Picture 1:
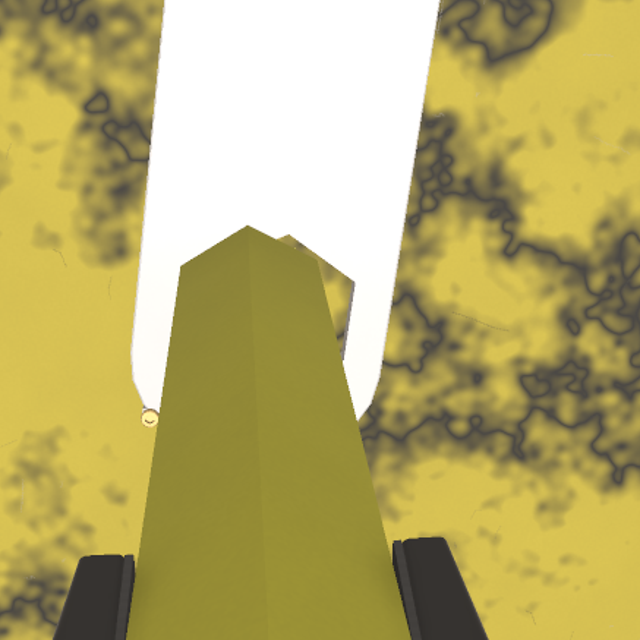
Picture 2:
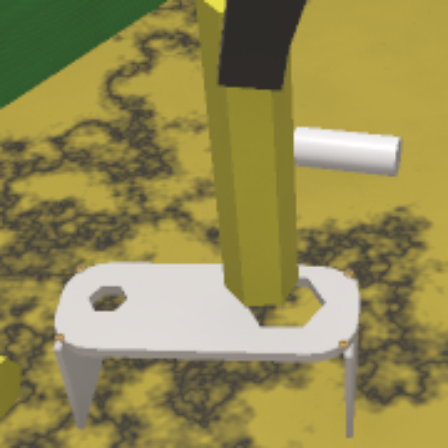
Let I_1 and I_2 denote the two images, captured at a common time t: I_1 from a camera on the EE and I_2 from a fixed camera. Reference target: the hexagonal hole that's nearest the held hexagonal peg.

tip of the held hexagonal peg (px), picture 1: (250, 300)
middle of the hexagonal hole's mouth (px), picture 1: (278, 314)
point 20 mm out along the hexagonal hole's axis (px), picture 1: (281, 348)
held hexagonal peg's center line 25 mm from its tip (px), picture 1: (253, 348)
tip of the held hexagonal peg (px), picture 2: (261, 283)
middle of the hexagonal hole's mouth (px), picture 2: (284, 301)
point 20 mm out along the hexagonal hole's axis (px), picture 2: (281, 266)
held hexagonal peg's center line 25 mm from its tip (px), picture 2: (258, 235)
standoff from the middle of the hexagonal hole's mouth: 16 mm
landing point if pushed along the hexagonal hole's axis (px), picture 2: (264, 313)
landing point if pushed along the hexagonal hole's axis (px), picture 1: (249, 274)
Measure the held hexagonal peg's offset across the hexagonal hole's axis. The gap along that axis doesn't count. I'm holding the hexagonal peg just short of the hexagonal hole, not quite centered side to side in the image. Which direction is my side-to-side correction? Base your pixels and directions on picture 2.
Rightward.
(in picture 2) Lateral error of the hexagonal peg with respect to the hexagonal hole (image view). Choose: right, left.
Left
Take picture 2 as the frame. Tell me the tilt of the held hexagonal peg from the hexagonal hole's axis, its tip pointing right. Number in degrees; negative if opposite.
-1
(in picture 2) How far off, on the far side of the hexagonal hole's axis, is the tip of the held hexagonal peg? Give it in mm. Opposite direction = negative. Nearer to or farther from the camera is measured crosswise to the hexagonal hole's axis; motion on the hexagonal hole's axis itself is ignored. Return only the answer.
-6
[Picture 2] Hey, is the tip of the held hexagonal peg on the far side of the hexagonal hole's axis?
no
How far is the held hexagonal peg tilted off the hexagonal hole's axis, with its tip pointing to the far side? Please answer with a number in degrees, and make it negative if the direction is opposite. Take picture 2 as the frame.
0
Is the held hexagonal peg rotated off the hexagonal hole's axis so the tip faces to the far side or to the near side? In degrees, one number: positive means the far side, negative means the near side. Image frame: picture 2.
0
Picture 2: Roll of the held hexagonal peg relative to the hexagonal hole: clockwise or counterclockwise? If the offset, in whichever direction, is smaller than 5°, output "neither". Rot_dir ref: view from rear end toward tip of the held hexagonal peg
counterclockwise
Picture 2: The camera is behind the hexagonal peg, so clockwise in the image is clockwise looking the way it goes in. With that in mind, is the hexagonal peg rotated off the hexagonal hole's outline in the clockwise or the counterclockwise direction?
It's rotated off in the counterclockwise direction.
